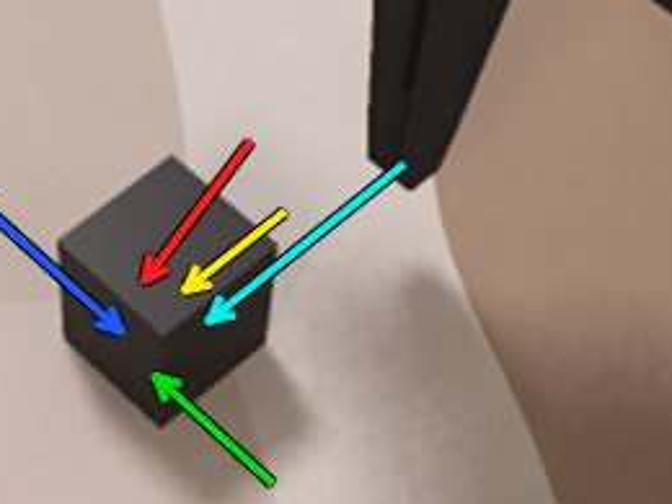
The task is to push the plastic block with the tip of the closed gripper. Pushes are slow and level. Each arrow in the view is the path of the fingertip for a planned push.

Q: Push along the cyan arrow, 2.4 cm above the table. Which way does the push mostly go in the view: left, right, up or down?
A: left

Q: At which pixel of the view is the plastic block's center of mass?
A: [166, 293]

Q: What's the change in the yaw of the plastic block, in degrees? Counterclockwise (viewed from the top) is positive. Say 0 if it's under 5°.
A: -36
